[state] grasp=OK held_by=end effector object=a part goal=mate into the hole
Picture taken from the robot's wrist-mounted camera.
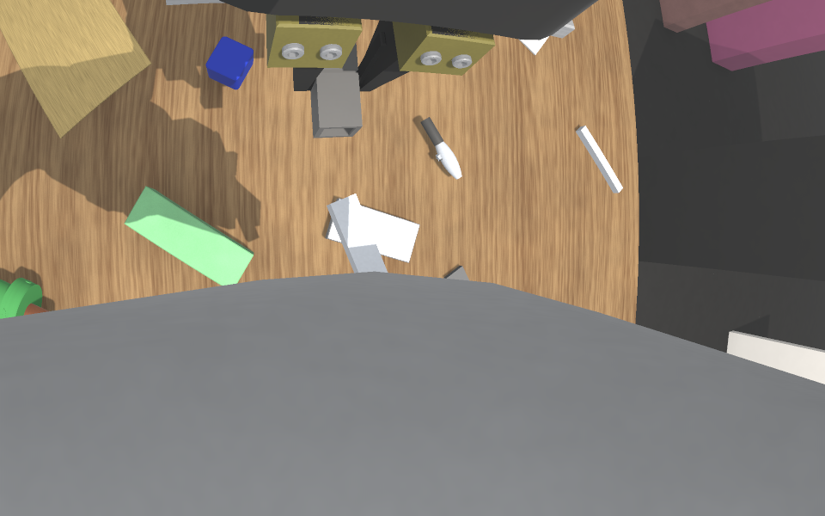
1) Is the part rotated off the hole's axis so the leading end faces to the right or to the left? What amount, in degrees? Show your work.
Leading end at [340, 199]
20 mm back along its center line: [365, 261]
If it were straight, that would be at [347, 266]
The difference has a component of 19.4 px to the right
At about 3.32 px/mm, that's 19.4 / 3.32 = 5.8 mm
Its rear end leans asin(5.8 / 20) = 17° that way, so its leading end points to the left
Answer: 17° left

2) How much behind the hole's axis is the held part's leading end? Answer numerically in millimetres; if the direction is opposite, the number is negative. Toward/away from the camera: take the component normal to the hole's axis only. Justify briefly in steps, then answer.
Leading end at [340, 199], hole at [337, 132]
Gap along the axis ≈ 20.0 mm
Pushed straight in, it lands at [335, 134]
Its miss has a component of 1.8 px away from the viewer
Scale that way ≈ 0.76 px/mm
Offset = 1.8 / 0.76 = 2.4 mm
Answer: 2.4

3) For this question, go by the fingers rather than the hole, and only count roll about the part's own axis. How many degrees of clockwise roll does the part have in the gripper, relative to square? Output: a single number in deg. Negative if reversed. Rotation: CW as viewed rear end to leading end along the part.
21

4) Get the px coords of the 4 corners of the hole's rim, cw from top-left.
[325, 129], [354, 128], [348, 135], [320, 136]

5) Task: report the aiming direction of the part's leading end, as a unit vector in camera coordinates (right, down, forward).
[-0.36, -0.92, -0.17]

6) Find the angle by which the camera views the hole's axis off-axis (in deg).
76

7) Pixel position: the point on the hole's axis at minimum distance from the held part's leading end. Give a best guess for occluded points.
[342, 198]
